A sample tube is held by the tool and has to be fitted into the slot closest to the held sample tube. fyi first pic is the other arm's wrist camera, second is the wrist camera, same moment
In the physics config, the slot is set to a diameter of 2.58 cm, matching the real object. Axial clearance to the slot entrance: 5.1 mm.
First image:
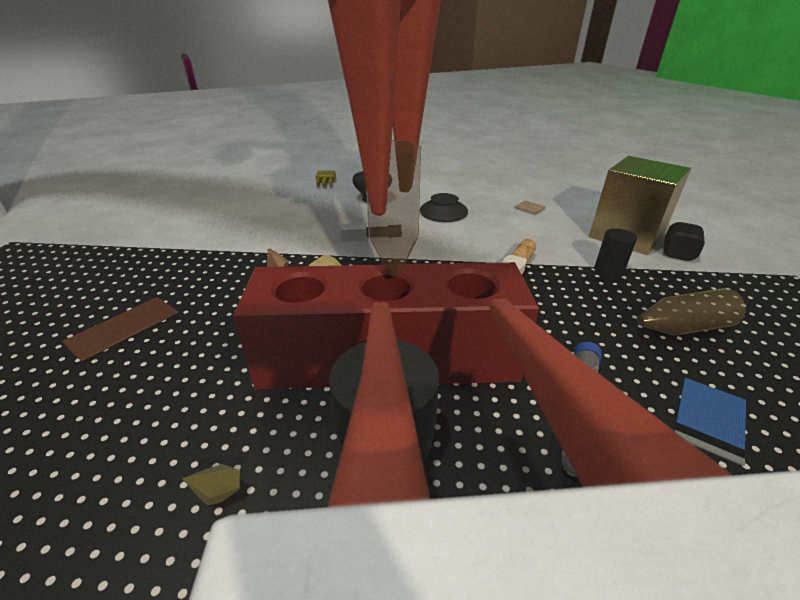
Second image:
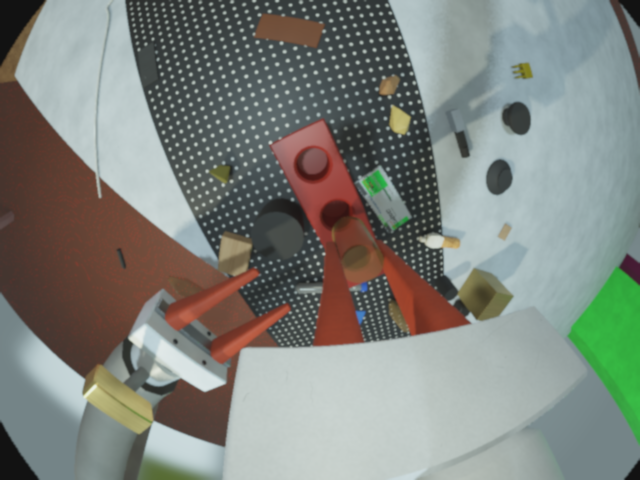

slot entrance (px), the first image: (386, 284)
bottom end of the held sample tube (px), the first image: (394, 273)
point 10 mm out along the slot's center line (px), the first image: (386, 268)
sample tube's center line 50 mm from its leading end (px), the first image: (393, 181)
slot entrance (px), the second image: (337, 215)
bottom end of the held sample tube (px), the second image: (344, 220)
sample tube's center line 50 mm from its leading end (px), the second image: (357, 251)
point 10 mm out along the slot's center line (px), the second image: (339, 220)
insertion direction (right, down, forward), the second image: [-0.10, -0.47, 0.88]
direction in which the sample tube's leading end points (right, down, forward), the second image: [-0.11, -0.46, 0.88]
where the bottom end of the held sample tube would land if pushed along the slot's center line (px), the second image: (343, 218)
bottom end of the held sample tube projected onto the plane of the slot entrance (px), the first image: (394, 281)

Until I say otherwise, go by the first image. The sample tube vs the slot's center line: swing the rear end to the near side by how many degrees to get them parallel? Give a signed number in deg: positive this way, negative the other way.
1

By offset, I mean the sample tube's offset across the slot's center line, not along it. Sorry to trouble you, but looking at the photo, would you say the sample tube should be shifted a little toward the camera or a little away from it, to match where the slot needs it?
toward

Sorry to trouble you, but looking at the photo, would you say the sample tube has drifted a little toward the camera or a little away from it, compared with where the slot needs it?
away

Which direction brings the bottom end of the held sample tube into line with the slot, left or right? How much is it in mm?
left, 4.2 mm

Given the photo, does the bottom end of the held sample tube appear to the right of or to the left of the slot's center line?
right
